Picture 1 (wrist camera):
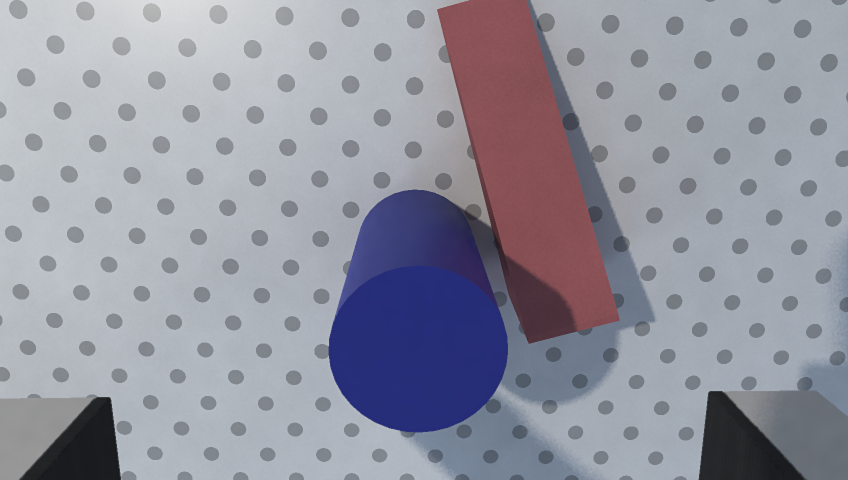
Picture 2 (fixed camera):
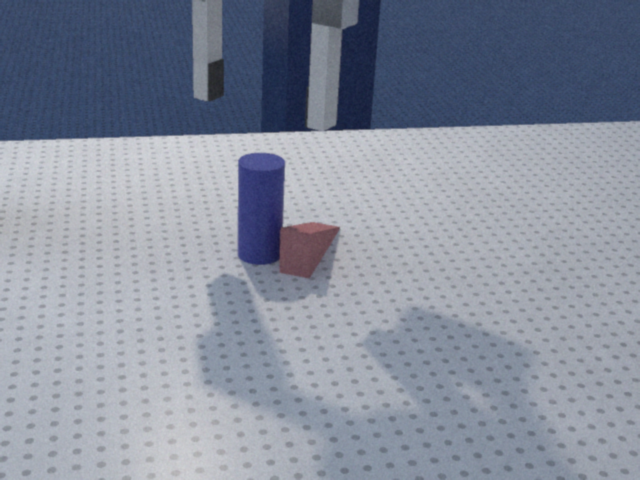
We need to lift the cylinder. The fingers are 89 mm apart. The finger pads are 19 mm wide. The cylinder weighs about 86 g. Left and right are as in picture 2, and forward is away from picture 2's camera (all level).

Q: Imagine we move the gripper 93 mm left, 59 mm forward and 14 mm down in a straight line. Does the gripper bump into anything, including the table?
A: No
